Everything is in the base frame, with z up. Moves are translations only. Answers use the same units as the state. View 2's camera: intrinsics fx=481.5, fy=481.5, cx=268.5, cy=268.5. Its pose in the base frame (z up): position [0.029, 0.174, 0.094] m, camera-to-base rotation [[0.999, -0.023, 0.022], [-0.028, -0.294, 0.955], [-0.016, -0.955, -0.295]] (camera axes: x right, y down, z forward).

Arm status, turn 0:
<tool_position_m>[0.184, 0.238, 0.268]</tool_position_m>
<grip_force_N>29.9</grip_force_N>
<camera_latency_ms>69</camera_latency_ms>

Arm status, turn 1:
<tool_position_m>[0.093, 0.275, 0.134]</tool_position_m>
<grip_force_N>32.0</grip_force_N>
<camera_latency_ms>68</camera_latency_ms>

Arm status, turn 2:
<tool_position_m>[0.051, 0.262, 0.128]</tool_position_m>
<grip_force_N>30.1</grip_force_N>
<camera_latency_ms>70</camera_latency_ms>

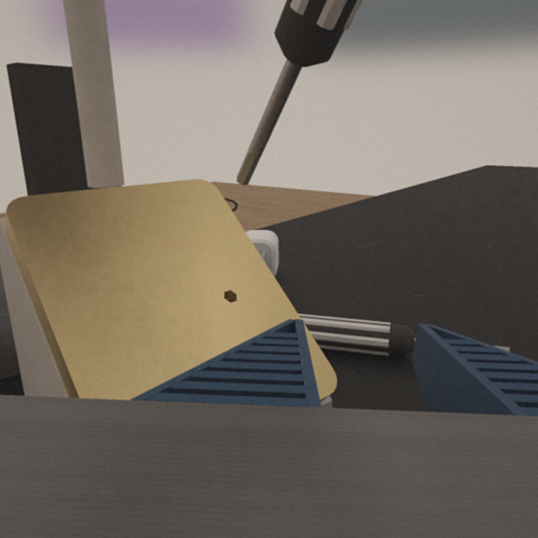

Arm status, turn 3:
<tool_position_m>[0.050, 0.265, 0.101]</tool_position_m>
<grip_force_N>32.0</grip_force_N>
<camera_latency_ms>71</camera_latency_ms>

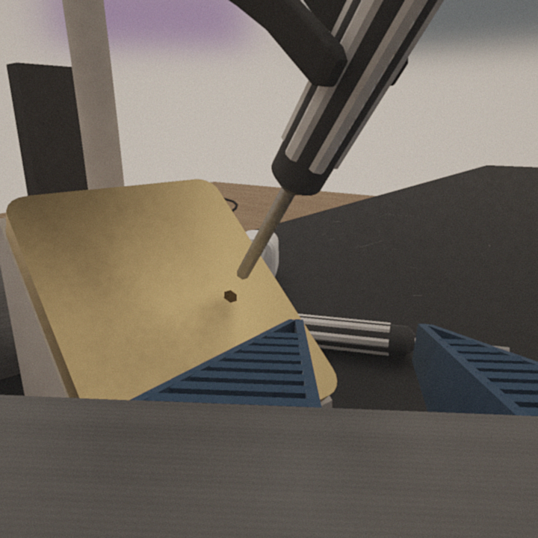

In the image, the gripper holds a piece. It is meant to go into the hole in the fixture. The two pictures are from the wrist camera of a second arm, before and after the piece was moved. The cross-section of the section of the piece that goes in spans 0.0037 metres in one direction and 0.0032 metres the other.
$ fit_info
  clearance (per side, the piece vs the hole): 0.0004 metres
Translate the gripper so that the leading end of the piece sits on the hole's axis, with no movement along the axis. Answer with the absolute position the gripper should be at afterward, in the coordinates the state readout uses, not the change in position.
[0.050, 0.263, 0.100]
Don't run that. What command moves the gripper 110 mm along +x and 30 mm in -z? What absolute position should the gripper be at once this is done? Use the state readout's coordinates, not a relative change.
[0.160, 0.265, 0.071]
